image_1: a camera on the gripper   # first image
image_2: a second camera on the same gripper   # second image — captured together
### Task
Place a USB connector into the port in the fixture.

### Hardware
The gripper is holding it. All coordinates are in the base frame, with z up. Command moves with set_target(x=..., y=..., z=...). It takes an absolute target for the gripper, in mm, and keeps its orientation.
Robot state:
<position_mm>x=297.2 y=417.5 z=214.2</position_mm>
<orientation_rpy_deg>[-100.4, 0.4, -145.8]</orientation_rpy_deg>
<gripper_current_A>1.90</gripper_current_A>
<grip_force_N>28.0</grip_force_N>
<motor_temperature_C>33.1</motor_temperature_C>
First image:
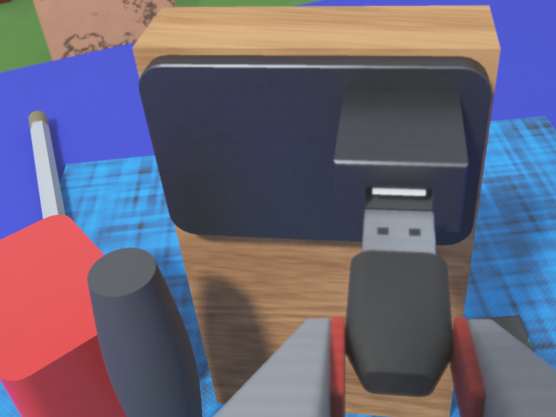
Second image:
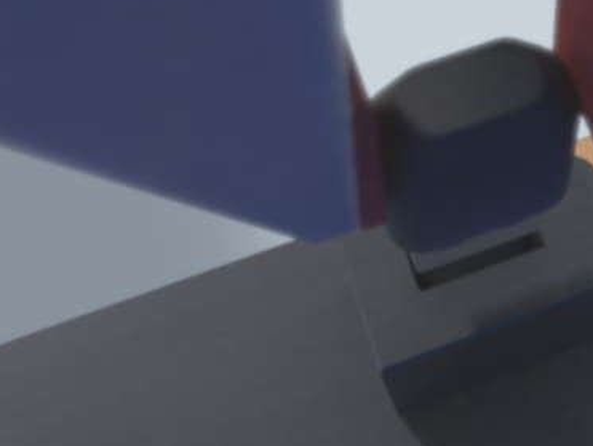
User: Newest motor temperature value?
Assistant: 33.1 C

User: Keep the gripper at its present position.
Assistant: set_target(x=297.2, y=417.5, z=214.2)
